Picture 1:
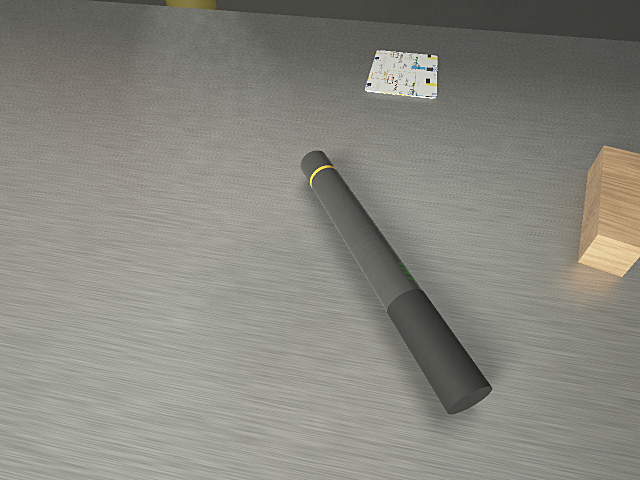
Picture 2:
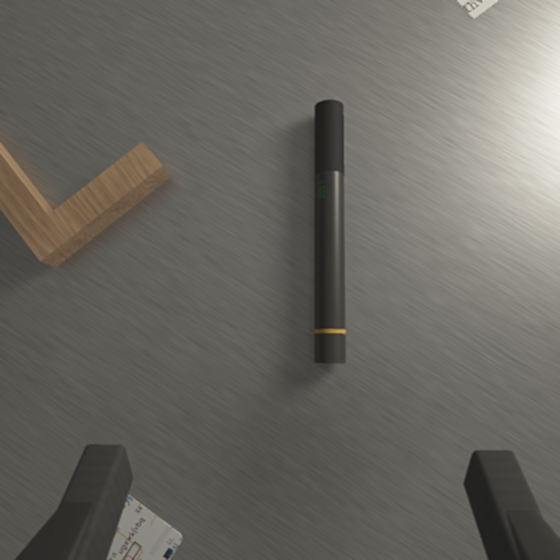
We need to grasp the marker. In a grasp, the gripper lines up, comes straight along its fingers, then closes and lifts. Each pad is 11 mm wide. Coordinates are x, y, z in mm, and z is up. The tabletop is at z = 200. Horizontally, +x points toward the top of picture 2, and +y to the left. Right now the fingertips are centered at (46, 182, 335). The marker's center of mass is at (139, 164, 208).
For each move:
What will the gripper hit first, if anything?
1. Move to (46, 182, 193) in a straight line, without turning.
The table
